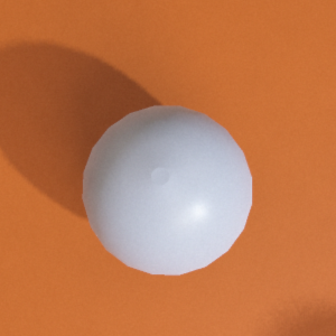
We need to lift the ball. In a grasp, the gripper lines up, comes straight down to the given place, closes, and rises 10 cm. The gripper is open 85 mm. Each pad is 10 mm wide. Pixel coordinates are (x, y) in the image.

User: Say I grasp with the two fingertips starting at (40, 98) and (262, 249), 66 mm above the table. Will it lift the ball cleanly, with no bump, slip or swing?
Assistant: No.
